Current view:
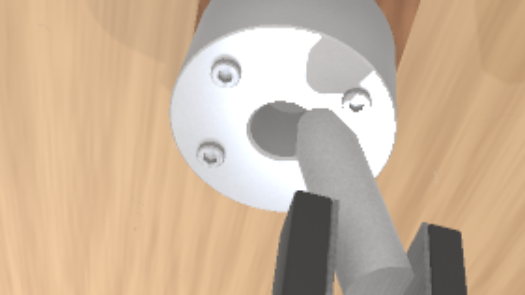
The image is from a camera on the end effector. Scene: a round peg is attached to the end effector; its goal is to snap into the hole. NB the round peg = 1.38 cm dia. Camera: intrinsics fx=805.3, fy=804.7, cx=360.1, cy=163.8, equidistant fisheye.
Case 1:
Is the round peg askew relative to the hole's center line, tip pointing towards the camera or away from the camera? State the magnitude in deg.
towards, 8°

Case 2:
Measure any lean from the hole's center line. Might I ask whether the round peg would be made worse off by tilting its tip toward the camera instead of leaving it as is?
Yes

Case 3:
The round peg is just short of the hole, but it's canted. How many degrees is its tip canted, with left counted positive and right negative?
+20°

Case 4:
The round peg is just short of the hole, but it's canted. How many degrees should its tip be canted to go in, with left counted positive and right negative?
-20°

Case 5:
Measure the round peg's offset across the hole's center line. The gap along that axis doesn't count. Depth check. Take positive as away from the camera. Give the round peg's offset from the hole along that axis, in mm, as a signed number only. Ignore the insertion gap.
-11

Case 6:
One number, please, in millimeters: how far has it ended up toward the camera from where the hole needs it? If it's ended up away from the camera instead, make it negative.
+11 mm

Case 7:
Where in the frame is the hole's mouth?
(283, 132)

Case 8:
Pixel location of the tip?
(317, 121)

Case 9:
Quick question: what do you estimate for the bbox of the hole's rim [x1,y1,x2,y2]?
[249, 104, 317, 158]

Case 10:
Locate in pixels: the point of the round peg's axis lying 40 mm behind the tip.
(372, 268)

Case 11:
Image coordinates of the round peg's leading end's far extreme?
(314, 134)

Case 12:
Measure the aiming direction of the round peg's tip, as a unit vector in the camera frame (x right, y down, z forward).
[-0.29, -0.72, 0.62]

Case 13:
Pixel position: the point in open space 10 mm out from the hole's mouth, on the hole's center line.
(279, 158)

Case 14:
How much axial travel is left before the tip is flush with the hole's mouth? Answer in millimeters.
9 mm

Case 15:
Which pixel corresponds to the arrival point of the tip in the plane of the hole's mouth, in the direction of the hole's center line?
(319, 98)
